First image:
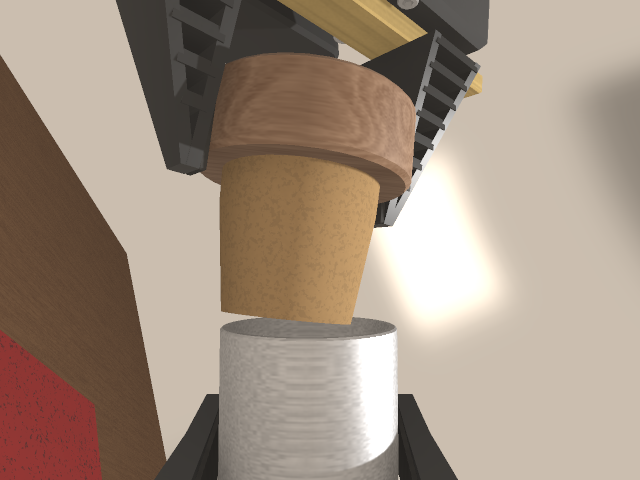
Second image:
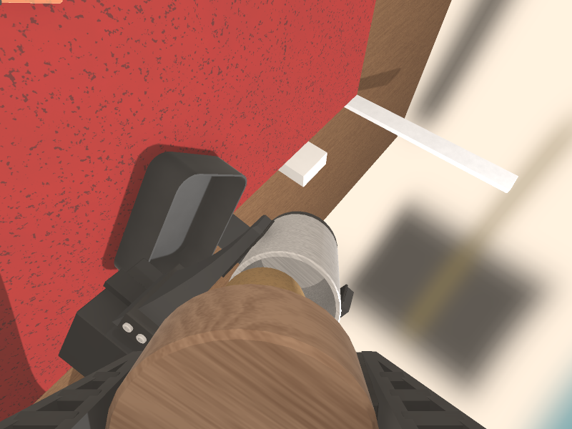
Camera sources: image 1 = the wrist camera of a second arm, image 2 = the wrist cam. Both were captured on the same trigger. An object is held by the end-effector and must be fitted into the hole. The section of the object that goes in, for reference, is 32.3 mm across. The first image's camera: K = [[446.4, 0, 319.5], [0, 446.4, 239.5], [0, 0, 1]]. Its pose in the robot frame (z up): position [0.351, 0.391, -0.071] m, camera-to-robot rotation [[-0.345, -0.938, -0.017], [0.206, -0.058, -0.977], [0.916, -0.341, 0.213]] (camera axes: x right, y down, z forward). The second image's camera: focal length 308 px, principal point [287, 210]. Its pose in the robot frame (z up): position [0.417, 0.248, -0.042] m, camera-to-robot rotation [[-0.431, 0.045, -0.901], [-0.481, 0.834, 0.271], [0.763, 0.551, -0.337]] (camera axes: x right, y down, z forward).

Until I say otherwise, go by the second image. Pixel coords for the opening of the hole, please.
[281, 306]
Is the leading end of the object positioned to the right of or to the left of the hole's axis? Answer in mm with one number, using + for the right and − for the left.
-5.3
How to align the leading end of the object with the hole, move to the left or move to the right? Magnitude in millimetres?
5.3 mm right
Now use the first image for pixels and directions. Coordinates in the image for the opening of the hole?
[308, 324]
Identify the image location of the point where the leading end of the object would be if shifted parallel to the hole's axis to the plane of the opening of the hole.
[286, 326]
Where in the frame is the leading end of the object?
[286, 317]
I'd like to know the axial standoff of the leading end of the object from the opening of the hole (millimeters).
1.9
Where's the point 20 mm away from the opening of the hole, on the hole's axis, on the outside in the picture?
[309, 228]
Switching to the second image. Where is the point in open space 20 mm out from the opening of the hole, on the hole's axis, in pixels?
[269, 350]
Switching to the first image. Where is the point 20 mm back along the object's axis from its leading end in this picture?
[297, 220]
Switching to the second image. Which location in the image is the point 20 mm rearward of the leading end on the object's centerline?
[256, 352]
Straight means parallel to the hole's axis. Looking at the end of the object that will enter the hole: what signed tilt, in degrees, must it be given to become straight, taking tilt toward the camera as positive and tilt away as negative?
2.3°
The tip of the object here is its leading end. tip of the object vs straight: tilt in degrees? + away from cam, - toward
+2.3°
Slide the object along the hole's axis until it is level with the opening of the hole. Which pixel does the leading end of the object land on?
[264, 303]
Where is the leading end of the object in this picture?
[263, 307]
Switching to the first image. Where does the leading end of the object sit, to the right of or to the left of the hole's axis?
Left
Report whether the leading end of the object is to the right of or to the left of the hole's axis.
Left
